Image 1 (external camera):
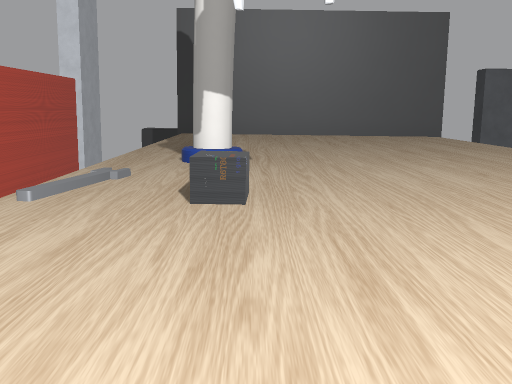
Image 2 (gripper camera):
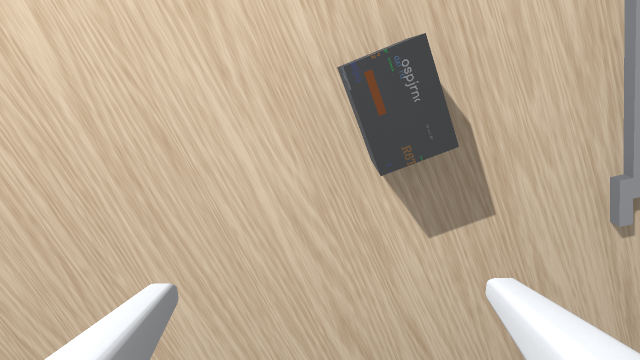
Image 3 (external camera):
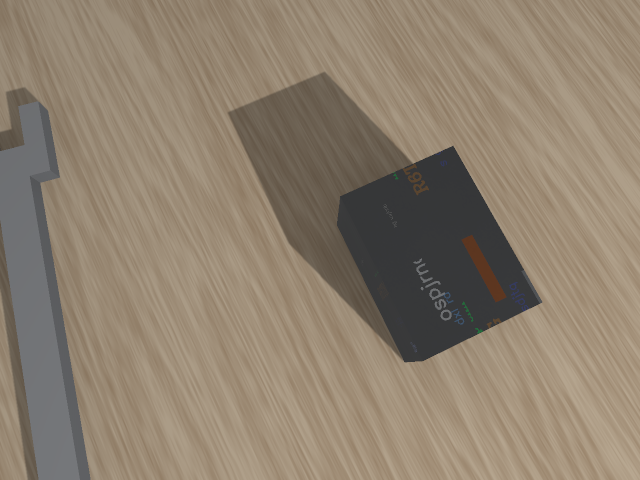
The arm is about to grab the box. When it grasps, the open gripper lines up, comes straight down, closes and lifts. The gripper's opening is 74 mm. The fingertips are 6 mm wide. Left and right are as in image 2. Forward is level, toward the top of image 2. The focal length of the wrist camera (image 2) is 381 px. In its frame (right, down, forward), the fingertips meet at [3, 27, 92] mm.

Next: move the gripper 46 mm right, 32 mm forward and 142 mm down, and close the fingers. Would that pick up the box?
Yes

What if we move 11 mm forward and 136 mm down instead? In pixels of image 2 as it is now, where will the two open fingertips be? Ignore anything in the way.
[257, 141] and [386, 140]

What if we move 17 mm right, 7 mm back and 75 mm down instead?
[277, 207] and [448, 205]

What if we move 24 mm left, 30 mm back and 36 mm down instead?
[153, 309] and [364, 305]

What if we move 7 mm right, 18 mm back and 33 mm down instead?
[239, 283] and [458, 280]

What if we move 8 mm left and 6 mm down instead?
[154, 279] and [443, 274]
